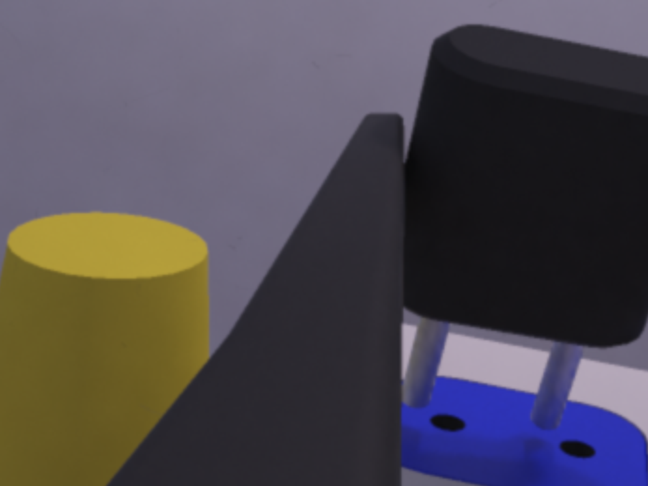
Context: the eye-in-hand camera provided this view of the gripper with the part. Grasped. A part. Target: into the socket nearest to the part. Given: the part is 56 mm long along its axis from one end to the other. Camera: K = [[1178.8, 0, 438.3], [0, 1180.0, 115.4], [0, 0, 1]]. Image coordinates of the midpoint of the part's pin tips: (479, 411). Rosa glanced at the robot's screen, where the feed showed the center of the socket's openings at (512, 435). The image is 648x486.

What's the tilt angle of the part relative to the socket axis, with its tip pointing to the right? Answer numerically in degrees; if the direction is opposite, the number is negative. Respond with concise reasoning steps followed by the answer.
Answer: Tip at (479, 411)
50 mm back along its center line: (569, 103)
If it were straight, that would be at (534, 70)
The difference has a component of 39.3 px to the right
At about 7.75 px/mm, that's 39.3 / 7.75 = 5.1 mm
Its top leans asin(5.1 / 50) = 6° that way, so its tip points to the left
So: -6
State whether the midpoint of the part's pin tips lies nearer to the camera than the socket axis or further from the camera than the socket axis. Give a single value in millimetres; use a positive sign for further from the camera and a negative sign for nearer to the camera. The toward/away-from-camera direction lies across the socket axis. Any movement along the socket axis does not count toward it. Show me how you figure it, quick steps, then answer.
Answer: Tip at (479, 411), socket at (512, 435)
Gap along the axis ≈ 3.5 mm
Pushed straight in, it lands at (476, 433)
Its miss has a component of 4.6 px nearer to the camera
Scale that way ≈ 3.18 px/mm
Offset = 4.6 / 3.18 = 1.4 mm
So: -1.4
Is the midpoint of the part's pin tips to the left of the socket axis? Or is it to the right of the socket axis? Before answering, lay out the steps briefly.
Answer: Tip at (479, 411), socket at (512, 435)
Gap along the axis ≈ 3.5 mm
Pushed straight in, it lands at (476, 433)
Its miss has a component of 36.0 px to the left
Scale that way ≈ 6.97 px/mm
Offset = 36.0 / 6.97 = 5.2 mm
So: left
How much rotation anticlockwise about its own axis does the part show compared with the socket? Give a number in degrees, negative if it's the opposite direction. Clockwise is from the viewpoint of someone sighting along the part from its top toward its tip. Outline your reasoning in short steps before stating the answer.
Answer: Across its tip, its midline runs from (400, 398) to (558, 424)
Matched to the socket, that would run from (402, 388) to (558, 435)
So it's rolled about 11° anticlockwise
So: 11
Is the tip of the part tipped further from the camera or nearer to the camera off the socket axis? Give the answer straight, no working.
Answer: further
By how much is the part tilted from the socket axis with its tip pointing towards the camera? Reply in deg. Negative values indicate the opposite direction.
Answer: -13
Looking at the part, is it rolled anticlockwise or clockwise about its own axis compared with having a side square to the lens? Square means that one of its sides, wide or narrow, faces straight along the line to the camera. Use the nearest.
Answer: anticlockwise
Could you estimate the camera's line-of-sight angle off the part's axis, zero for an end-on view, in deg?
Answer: 51 degrees
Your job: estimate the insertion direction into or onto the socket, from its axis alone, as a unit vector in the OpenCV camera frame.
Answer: [-0.14, 0.97, 0.21]
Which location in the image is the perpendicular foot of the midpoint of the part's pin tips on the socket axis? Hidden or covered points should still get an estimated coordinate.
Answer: (515, 413)
